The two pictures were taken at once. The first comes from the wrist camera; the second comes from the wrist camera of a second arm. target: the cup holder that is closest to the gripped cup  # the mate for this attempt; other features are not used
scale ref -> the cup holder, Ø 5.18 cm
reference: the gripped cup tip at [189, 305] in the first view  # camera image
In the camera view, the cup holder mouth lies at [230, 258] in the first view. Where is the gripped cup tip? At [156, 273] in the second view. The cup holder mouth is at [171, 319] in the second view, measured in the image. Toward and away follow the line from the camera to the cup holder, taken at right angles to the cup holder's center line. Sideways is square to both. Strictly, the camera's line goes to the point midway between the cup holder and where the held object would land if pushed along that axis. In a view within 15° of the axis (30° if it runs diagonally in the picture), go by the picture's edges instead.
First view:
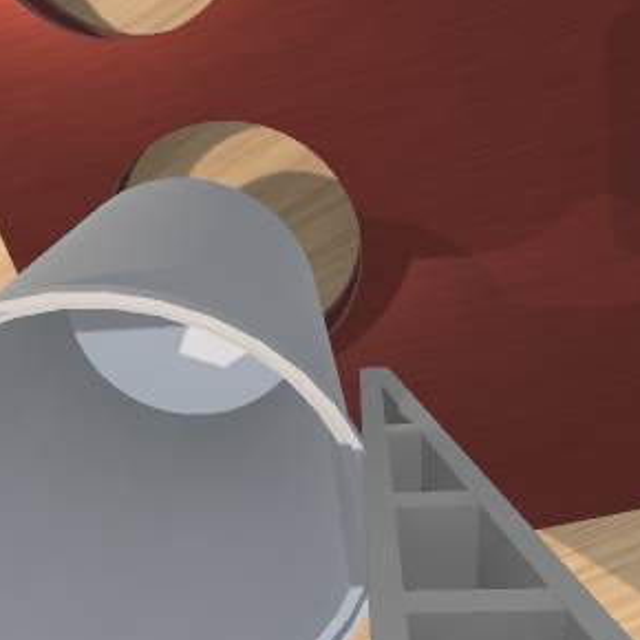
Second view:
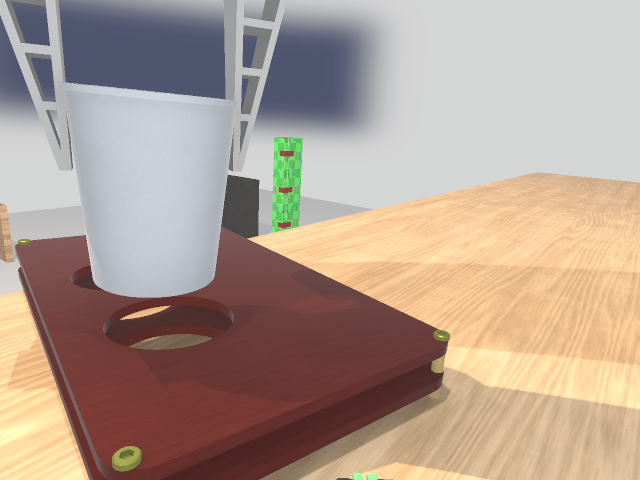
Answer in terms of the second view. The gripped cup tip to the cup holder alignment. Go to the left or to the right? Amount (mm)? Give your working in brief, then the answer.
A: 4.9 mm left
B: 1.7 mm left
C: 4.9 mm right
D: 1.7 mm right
Tip at [156, 273], cup holder at [171, 319]
Gap along the axis ≈ 21.5 mm
Pushed straight in, it lands at [158, 323]
Its miss has a component of 12.6 px to the left
Scale that way ≈ 2.55 px/mm
Offset = 12.6 / 2.55 = 4.9 mm
So: C
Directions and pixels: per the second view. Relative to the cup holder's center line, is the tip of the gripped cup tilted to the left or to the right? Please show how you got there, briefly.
Tip at [156, 273]
50 mm back along its center line: [155, 147]
If it were straight, that would be at [150, 146]
The difference has a component of 4.7 px to the right
At about 2.9 px/mm, that's 4.7 / 2.9 = 1.6 mm
Its tail end leans asin(1.6 / 50) = 2° that way, so its tip points to the left
So: Left
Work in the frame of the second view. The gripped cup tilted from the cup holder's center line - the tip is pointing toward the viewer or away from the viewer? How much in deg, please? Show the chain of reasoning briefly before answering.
If it were straight, the gripped cup would be seen about 71° from end-on
It's seen about 68° from end-on
Its tail end leans 71 - 68 = 3° toward the viewer, so its tip points away from the viewer
So: 3° away
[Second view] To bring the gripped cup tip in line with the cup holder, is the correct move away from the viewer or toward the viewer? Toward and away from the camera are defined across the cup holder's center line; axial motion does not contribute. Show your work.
The second view: tip at [156, 273], cup holder at [171, 319]
The first view: tip at [189, 305], cup holder at [230, 258]
Let g be the gap along the axis, d the offset away from the second view's camera, and s the offset to the right in the second view
s ≈ -5.0 mm
In the second view it looks 18.5 mm out along the axis: 0.91 g + 0.42 d + 0.01 s = 18.5
In the first view it looks 10.5 mm out along the axis: 0.31 g - 0.89 d - 0.32 s = 10.5
Solving: g = 21.5 mm, d = -2.5 mm
So: Away
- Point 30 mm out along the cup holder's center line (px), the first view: [210, 310]
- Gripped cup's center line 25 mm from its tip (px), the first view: [170, 368]
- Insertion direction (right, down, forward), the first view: [0.07, -0.47, 0.88]
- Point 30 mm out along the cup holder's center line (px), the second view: [168, 251]
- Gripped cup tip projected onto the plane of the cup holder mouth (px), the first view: [205, 269]
